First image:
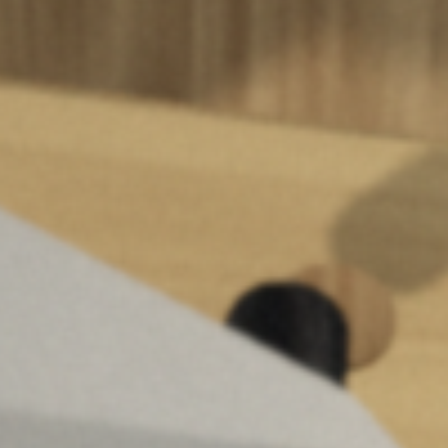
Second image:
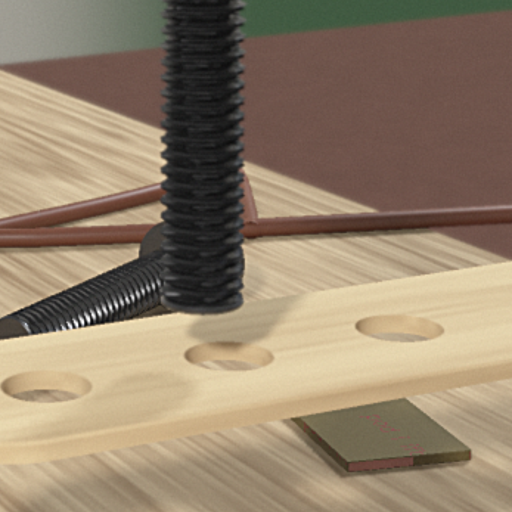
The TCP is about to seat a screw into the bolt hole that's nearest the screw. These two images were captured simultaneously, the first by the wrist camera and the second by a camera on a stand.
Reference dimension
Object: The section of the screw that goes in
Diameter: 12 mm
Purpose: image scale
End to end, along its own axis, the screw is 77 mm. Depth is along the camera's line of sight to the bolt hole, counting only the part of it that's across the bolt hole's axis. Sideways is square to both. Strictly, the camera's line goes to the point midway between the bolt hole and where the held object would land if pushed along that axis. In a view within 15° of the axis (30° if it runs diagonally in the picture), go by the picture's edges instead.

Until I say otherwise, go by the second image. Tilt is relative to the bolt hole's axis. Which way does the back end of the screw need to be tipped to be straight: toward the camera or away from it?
The back end needs to be tipped toward the camera.
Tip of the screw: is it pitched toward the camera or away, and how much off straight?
Toward, 2°
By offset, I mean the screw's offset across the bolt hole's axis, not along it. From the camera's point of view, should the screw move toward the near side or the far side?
Toward the far side.
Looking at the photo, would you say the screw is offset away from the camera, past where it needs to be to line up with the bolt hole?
No
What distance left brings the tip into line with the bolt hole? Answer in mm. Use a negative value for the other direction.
-3.8
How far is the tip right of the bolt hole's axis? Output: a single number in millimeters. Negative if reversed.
-3.8
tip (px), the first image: [288, 331]
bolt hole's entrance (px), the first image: [333, 319]
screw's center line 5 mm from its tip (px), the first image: [285, 345]
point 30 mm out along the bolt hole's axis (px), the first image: [319, 417]
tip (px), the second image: [201, 304]
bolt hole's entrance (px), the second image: [228, 356]
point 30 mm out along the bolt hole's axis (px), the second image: [231, 152]
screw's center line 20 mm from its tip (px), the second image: [202, 166]
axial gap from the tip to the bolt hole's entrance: 8.1 mm
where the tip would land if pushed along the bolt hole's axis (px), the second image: [201, 358]
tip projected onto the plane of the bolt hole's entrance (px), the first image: [293, 308]
